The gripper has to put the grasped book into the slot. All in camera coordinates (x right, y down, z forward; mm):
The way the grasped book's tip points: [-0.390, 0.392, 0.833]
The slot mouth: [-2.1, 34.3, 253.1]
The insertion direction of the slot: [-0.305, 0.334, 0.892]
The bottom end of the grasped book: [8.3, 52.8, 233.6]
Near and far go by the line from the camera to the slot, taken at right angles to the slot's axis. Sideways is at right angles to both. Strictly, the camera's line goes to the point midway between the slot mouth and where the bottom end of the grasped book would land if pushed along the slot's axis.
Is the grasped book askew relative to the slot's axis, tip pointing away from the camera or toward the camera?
toward
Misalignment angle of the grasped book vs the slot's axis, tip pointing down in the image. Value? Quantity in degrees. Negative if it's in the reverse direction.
1
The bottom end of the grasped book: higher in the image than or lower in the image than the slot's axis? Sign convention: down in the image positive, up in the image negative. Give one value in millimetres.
24.1
